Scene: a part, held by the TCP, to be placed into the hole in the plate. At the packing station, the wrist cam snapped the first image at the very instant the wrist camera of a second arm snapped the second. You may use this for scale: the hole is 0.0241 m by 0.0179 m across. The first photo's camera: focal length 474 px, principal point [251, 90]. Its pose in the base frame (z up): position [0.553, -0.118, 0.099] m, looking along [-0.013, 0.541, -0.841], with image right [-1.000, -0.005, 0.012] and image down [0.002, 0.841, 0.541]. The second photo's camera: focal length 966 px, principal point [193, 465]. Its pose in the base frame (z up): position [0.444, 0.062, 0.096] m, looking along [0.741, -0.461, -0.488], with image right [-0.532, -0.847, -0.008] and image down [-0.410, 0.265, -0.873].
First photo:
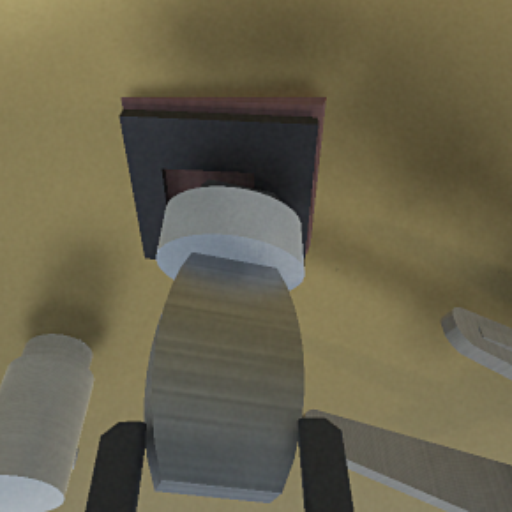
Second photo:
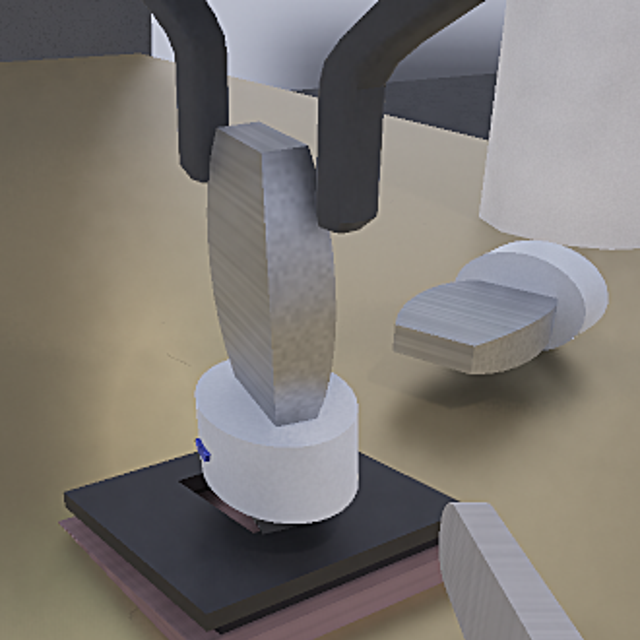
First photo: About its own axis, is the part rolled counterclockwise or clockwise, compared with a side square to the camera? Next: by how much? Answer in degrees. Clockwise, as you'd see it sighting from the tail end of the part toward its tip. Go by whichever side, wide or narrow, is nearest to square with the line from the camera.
Clockwise, 13°
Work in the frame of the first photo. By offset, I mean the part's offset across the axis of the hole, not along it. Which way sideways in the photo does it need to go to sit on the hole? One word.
left
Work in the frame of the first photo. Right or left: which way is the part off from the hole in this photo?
It's off to the right.
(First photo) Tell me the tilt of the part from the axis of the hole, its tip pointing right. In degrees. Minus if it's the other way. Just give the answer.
-3
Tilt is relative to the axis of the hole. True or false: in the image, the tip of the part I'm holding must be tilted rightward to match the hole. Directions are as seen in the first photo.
True
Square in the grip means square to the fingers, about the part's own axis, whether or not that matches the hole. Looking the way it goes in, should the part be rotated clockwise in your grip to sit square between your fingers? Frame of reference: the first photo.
No
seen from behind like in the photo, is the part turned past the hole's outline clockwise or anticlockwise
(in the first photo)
clockwise
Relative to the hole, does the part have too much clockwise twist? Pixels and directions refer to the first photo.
Yes.
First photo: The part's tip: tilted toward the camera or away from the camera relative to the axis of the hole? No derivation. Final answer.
Toward
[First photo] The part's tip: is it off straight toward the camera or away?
Toward, by 4°.
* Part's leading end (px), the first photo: [235, 201]
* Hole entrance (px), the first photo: [209, 196]
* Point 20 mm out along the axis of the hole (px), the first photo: [197, 258]
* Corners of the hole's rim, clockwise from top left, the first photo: [161, 168], [254, 173], [253, 221], [167, 216]
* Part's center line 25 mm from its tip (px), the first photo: [230, 290]
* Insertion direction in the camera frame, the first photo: [0.07, -0.54, 0.84]
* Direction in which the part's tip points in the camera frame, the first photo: [0.02, -0.61, 0.80]
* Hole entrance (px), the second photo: [255, 491]
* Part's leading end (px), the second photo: [279, 499]
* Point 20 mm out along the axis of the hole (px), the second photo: [253, 385]
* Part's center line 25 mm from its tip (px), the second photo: [272, 365]
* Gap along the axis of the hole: 1.3 mm
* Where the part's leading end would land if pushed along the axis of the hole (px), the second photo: [279, 506]
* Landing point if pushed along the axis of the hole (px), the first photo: [235, 197]
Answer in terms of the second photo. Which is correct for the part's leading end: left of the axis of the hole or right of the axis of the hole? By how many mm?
Right, 4.1 mm
